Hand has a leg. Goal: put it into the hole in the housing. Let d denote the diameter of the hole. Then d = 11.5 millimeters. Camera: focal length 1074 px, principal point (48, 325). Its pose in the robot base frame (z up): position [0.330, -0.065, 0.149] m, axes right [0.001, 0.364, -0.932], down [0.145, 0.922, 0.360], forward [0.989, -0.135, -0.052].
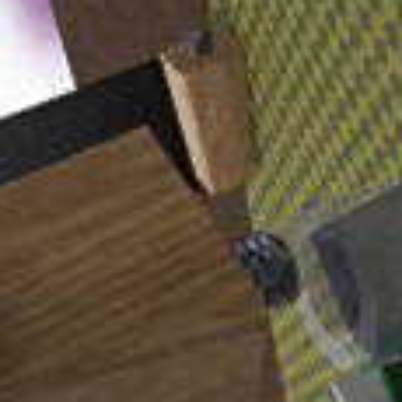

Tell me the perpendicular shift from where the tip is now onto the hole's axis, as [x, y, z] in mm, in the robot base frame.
[-3.8, 4.6, -0.1]
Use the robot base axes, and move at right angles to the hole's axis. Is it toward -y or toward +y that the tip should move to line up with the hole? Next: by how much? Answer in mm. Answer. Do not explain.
+y, 4.6 mm
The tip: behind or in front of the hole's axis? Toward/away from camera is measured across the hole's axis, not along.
behind
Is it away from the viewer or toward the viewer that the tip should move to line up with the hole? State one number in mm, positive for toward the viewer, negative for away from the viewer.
4.4
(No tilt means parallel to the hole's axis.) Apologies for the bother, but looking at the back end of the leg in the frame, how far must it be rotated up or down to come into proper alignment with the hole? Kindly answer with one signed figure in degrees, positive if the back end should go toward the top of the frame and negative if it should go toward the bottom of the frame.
+4.4°
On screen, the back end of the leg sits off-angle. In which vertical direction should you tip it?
Up
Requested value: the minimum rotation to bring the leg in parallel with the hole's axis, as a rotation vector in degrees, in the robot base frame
[4, 0, 1]
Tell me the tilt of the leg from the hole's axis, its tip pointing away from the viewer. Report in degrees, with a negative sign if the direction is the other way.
0.2
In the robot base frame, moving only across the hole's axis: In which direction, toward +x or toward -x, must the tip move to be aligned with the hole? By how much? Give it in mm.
-x, 3.8 mm
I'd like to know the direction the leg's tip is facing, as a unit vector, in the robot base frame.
[0.14, 0.01, -0.99]
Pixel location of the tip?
(282, 265)
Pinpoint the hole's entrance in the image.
(330, 287)
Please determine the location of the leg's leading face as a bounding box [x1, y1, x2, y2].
[263, 227, 303, 302]
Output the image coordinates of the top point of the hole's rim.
(317, 240)
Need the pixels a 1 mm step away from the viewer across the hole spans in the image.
3.7
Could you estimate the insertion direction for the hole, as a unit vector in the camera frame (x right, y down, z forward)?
[0.95, -0.25, 0.18]
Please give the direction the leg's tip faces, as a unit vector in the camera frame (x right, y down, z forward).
[0.93, -0.32, 0.19]
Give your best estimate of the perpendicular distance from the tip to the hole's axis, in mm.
6.0 mm
